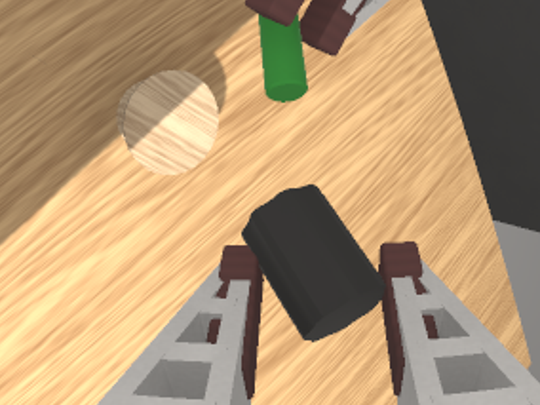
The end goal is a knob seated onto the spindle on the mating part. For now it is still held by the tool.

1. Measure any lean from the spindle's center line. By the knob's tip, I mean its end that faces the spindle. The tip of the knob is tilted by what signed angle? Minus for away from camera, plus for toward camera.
-10°
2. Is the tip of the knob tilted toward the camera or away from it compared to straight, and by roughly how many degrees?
Away from the camera, 10°
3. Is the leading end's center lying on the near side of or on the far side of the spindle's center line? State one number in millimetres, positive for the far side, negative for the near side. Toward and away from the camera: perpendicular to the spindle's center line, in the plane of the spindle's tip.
0.8
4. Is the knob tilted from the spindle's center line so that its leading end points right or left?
left
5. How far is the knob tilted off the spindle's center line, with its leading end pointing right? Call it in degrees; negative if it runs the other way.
-23
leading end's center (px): [282, 213]
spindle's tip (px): [286, 93]
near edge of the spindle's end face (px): [286, 83]
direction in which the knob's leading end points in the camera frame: [-0.53, -0.68, 0.52]
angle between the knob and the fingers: 39 degrees
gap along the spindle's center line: 21.9 mm
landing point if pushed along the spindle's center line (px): [269, 97]
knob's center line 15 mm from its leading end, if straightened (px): [293, 303]
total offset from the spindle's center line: 3.2 mm
